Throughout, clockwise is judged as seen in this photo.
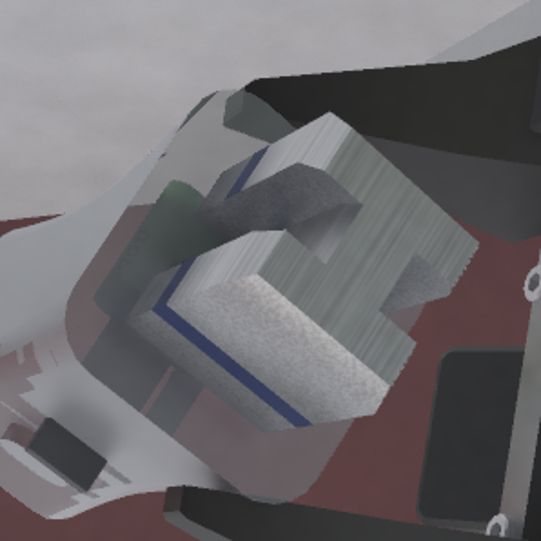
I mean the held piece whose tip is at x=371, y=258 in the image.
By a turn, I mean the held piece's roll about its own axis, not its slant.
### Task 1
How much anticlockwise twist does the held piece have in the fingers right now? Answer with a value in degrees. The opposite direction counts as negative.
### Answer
-25
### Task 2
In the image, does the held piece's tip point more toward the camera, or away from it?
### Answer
Toward
